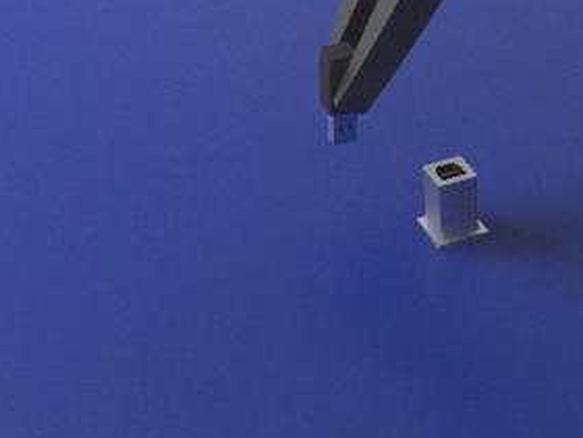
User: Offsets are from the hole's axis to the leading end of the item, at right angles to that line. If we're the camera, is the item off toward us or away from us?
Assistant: away from us
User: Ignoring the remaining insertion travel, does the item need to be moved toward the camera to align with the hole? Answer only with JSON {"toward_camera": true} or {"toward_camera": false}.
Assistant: {"toward_camera": true}
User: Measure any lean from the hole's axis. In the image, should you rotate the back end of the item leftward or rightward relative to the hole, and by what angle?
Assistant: Leftward, 3°
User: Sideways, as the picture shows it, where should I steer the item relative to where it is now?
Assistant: Further right
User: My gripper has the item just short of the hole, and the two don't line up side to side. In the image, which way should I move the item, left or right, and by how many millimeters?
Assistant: Right, 34 mm
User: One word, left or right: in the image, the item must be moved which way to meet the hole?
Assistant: right
